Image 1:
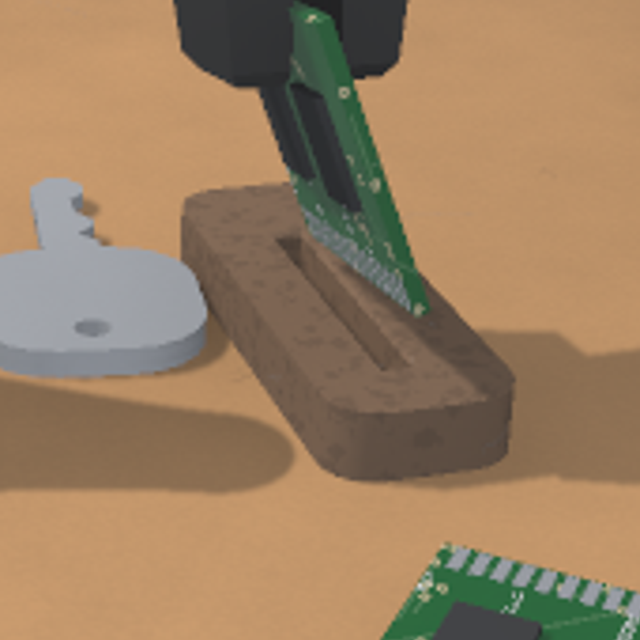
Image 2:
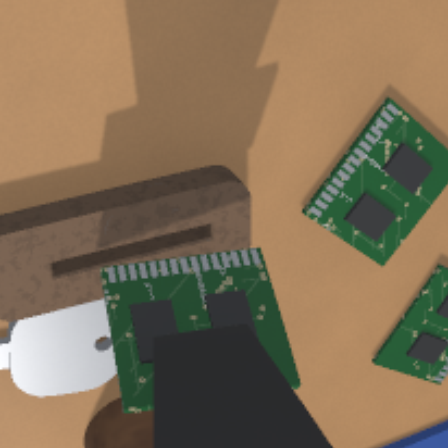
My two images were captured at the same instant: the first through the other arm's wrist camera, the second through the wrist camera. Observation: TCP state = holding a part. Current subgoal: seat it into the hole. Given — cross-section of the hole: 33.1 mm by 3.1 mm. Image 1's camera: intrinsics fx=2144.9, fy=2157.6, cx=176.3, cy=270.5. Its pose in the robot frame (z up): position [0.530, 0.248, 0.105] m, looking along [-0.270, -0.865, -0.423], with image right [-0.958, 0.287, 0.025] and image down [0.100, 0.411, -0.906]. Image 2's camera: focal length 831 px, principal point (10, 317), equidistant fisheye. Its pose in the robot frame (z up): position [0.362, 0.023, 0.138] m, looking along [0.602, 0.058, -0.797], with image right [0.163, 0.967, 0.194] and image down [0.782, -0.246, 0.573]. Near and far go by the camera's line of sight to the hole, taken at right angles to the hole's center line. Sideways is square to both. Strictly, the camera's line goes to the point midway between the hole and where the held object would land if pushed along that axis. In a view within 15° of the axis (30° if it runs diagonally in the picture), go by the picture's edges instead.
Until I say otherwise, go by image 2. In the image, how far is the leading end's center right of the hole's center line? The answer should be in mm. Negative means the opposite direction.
+7
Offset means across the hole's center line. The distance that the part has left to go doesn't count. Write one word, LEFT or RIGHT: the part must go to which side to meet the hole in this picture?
LEFT
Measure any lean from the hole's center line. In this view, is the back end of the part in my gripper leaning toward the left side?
Yes
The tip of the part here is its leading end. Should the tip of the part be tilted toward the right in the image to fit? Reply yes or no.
no
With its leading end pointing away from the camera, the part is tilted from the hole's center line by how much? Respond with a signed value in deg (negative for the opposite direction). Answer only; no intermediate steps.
-14
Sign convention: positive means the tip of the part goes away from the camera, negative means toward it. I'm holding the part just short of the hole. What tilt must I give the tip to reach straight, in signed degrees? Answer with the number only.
14
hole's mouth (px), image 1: (340, 295)
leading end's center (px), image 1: (367, 271)
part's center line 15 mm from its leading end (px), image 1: (320, 138)
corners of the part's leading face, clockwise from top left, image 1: (310, 235), (323, 230), (432, 312), (416, 319)
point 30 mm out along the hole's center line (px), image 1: (357, 22)
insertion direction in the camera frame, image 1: [-0.02, 0.91, 0.42]
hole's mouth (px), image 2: (134, 250)
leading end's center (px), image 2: (180, 258)
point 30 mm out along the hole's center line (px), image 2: (189, 342)
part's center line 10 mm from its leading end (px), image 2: (191, 301)
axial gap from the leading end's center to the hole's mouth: 6 mm
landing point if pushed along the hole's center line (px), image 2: (169, 242)
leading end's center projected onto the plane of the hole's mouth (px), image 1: (363, 326)
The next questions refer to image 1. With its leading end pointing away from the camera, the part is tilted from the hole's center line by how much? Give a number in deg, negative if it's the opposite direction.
-1
